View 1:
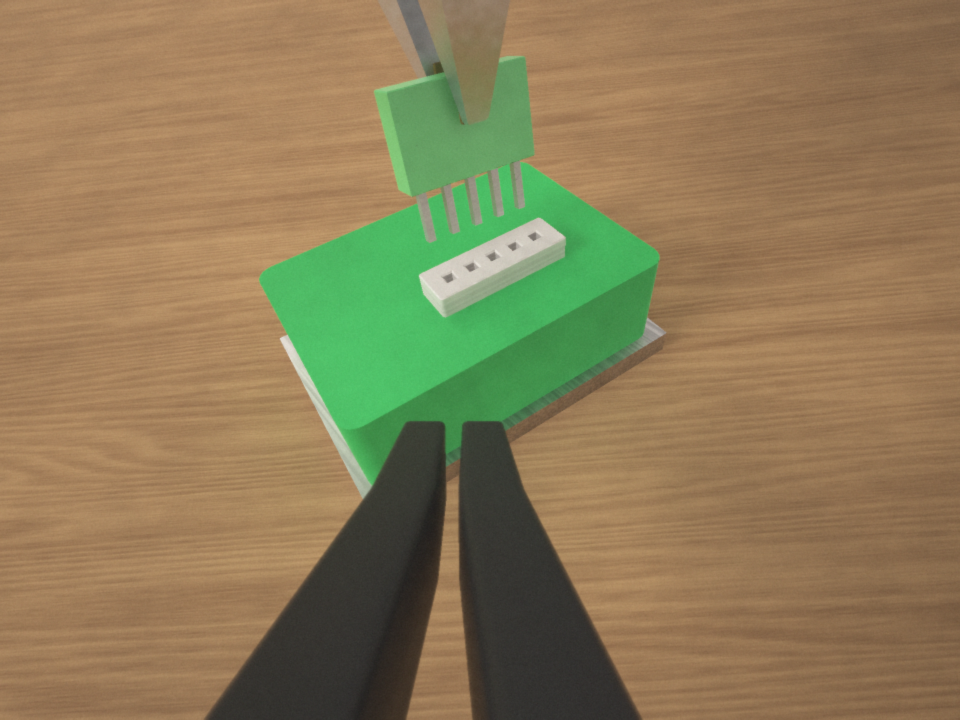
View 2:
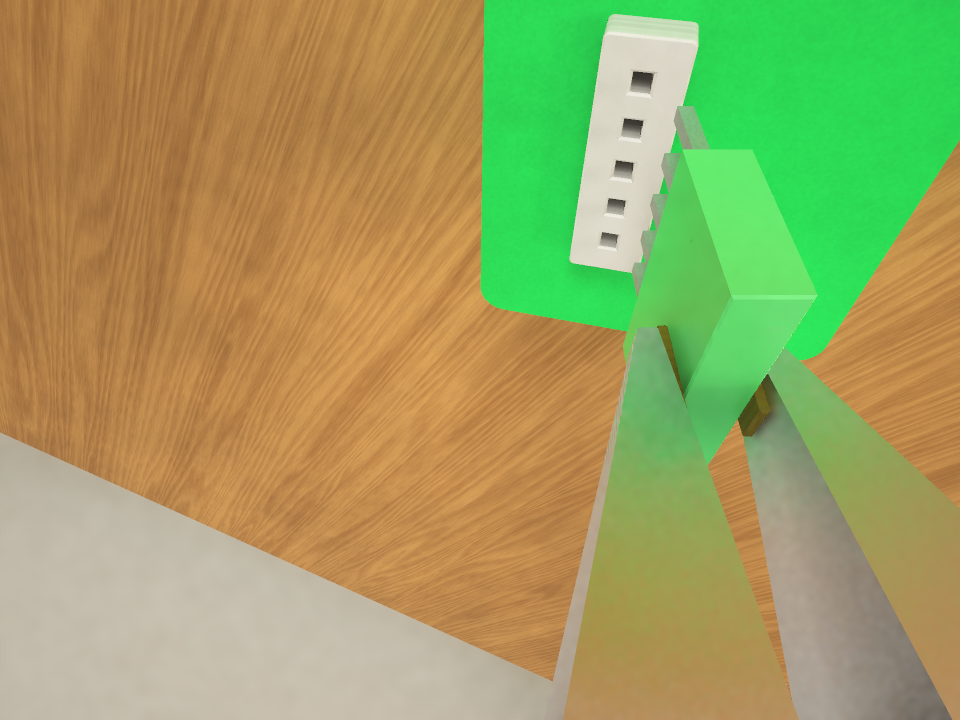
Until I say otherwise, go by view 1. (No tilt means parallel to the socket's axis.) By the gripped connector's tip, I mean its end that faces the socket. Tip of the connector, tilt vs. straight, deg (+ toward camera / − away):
14°

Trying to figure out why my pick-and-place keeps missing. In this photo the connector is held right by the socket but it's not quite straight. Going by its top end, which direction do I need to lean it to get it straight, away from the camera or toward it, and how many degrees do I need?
Toward the camera, 14°

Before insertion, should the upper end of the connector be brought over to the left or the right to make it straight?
right

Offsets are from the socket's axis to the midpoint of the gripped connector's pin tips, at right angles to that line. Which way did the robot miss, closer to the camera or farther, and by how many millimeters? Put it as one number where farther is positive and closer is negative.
+5 mm

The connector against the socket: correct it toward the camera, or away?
toward the camera

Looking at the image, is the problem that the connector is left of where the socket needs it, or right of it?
It's left of it.
